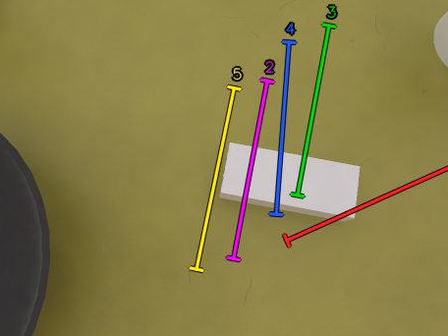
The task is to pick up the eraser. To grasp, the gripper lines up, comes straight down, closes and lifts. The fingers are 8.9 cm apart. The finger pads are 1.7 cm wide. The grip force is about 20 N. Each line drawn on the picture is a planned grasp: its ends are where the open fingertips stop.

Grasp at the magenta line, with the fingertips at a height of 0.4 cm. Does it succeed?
Yes
